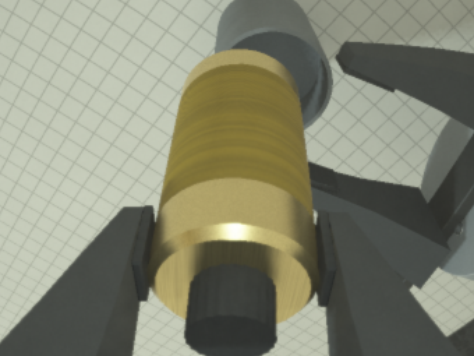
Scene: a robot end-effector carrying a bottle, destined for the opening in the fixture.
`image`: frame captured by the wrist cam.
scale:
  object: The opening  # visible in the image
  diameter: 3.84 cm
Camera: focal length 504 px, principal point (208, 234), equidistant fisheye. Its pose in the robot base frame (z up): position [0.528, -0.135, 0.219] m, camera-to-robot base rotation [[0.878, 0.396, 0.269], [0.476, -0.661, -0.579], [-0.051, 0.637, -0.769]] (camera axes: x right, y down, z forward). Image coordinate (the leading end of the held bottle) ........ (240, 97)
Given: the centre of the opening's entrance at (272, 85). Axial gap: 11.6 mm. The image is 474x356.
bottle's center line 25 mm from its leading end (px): (238, 146)
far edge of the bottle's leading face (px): (244, 138)
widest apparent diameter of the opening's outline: 113 px
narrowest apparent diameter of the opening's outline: 103 px
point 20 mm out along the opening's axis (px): (276, 110)
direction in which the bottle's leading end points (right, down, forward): [0.07, -0.74, 0.67]
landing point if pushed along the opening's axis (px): (240, 84)

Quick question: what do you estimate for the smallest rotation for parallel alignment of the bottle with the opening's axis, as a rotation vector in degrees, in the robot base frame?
[-8, -3, 0]

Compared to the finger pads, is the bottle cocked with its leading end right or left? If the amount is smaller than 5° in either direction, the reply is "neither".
neither

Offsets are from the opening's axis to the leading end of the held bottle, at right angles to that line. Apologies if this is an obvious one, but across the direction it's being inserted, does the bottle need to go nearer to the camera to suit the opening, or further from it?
further

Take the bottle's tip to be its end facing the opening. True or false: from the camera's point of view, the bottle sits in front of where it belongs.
True

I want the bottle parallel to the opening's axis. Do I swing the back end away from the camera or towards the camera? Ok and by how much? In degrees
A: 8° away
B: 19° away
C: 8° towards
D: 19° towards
C

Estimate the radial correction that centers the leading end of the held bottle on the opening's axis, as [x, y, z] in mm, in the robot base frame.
[9.5, 5.1, 0.0]

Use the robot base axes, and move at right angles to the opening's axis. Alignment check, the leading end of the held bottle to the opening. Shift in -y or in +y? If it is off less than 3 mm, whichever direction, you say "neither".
+y

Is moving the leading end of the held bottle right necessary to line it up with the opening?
yes

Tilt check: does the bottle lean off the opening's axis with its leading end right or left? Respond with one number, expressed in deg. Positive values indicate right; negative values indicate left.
2

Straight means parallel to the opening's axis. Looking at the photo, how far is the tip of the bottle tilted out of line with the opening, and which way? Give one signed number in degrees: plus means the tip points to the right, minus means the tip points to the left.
2°
